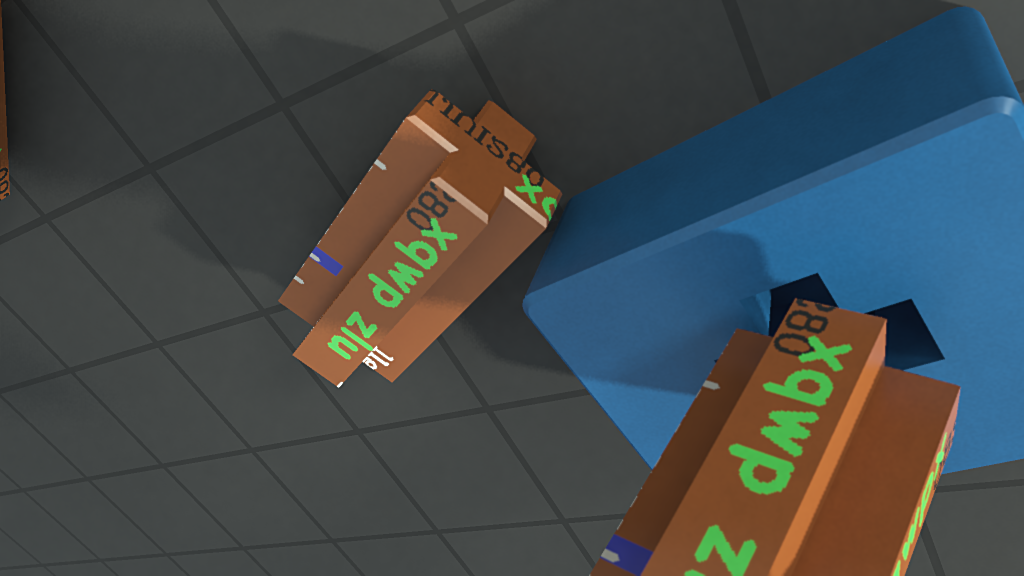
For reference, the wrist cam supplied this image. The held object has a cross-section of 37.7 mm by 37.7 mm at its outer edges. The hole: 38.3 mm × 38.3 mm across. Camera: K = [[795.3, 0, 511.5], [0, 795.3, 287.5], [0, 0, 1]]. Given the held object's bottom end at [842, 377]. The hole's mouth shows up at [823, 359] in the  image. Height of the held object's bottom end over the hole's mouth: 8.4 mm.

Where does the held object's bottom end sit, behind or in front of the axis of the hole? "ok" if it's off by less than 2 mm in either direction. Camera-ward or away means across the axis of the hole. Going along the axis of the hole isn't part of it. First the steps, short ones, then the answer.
Tip at [842, 377], hole at [823, 359]
Gap along the axis ≈ 8.4 mm
Pushed straight in, it lands at [841, 346]
Its miss has a component of 13.0 px toward the viewer
Scale that way ≈ 3.98 px/mm
Offset = 13.0 / 3.98 = 3.3 mm
Answer: In front

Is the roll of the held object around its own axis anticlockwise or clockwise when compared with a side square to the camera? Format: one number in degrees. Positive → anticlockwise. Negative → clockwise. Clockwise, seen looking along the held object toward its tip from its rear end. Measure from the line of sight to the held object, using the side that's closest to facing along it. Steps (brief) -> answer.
Across its tip, its midline runs from [748, 351] to [951, 407]
Square to the camera, that would run from [749, 336] to [944, 423]
So it's rolled about 15° anticlockwise
Answer: 15

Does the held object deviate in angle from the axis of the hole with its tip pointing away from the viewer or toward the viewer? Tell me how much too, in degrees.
Toward, 7 deg

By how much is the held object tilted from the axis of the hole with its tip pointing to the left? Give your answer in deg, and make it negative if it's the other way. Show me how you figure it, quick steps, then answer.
Tip at [842, 377]
30 mm back along its center line: [778, 511]
If it were straight, that would be at [846, 512]
The difference has a component of 69.5 px to the left
At about 6.85 px/mm, that's 69.5 / 6.85 = 10.1 mm
Its rear end leans asin(10.1 / 30) = 20° that way, so its tip points to the right
Answer: -20

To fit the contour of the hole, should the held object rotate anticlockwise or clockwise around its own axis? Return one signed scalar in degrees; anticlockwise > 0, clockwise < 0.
25

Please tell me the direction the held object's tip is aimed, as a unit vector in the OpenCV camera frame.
[0.55, -0.66, 0.51]
